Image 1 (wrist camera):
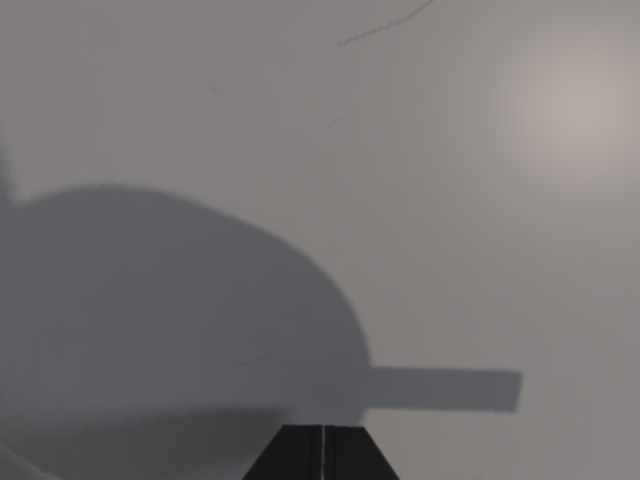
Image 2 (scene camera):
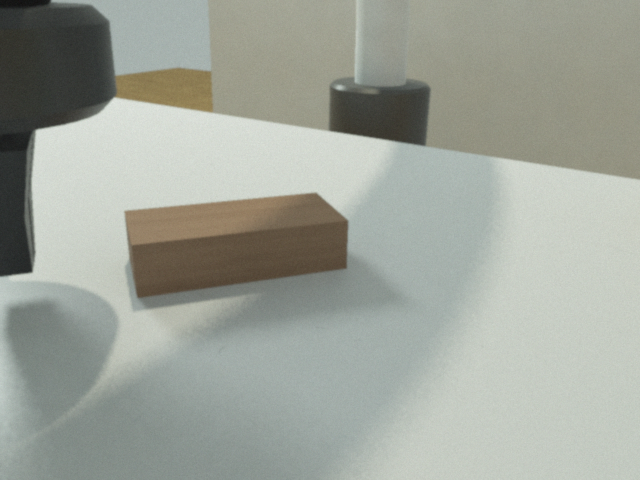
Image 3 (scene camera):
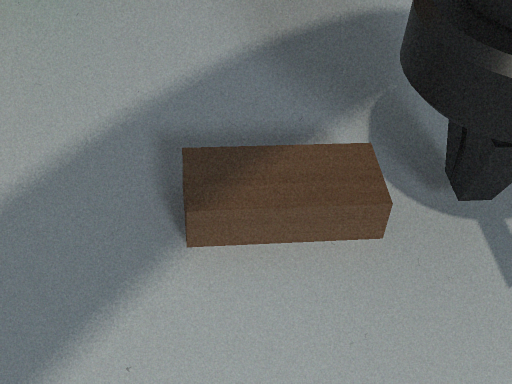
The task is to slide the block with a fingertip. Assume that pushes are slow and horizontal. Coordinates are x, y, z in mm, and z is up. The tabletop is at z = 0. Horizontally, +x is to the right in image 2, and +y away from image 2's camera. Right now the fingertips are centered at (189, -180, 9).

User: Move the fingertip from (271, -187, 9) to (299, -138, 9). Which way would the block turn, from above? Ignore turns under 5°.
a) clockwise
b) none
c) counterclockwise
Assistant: c
